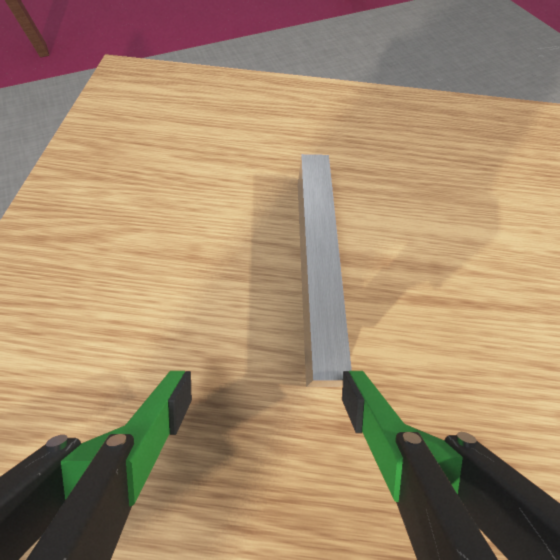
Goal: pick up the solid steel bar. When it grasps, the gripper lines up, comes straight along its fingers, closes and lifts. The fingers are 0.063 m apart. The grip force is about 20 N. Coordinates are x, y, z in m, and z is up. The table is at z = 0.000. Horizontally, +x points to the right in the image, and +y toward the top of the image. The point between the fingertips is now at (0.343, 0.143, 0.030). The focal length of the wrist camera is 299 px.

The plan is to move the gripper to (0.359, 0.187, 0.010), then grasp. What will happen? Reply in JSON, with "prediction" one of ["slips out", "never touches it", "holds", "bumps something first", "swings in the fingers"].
{"prediction": "holds"}
